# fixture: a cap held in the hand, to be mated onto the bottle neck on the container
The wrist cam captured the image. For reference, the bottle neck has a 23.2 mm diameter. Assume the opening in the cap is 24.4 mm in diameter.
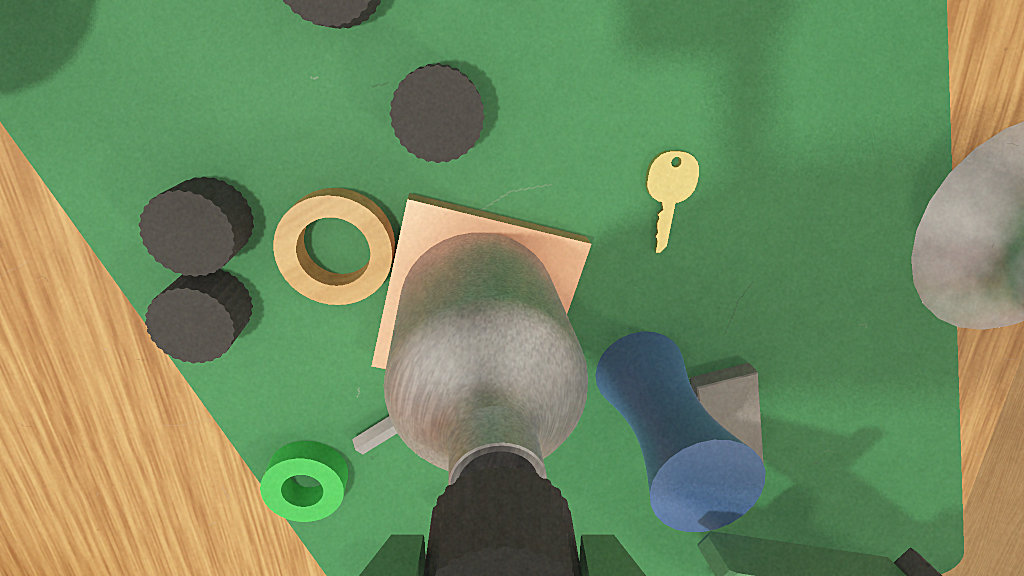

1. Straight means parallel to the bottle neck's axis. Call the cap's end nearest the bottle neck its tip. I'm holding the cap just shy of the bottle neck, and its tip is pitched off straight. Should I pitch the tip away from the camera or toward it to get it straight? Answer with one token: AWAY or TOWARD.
TOWARD
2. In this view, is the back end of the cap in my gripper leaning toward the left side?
Yes
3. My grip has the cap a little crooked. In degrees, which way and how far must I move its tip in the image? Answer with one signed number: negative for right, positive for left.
4°
